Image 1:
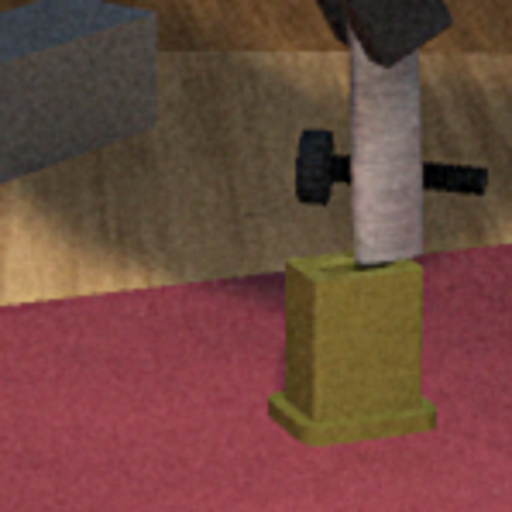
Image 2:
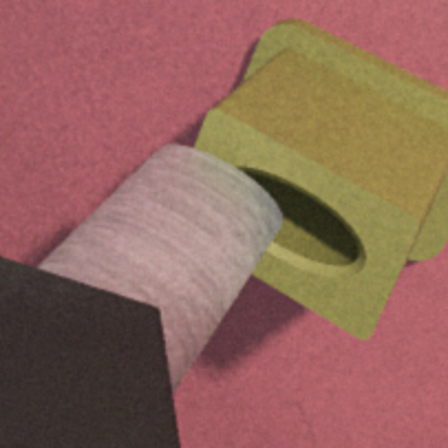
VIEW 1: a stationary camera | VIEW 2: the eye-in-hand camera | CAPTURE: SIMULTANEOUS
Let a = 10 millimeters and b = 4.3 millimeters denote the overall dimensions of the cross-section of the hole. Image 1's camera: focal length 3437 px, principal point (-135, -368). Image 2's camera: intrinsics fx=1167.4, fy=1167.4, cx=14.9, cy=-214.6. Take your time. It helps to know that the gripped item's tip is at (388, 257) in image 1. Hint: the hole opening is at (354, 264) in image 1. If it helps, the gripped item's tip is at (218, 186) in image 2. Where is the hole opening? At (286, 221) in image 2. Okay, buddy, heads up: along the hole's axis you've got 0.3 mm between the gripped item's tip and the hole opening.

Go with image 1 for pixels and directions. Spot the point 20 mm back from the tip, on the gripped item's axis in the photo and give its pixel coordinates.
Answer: (385, 106)
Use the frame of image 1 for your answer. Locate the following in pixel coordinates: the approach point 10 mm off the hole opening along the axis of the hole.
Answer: (355, 189)
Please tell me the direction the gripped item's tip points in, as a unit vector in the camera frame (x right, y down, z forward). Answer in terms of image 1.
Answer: [0.04, 0.99, 0.14]
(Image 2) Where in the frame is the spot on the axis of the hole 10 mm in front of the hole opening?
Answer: (241, 280)
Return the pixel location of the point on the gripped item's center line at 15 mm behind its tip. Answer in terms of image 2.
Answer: (141, 280)
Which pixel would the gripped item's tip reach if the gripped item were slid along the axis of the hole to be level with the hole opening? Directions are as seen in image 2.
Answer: (220, 185)
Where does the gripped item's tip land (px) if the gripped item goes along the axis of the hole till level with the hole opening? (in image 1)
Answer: (388, 259)
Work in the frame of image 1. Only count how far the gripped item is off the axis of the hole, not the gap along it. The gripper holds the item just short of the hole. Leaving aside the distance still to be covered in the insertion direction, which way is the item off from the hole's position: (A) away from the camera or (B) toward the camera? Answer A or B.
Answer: A
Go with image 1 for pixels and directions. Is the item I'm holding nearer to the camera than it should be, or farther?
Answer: It's farther than it should be.
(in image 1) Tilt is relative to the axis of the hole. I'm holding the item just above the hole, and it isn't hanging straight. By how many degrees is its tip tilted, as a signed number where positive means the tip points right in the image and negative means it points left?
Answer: 2°
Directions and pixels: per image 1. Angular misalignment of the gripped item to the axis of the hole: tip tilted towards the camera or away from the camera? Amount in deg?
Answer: 0°
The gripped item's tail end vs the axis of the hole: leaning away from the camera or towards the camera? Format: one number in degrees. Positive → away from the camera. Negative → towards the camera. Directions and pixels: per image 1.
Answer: 0
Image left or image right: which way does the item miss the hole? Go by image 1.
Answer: Image right
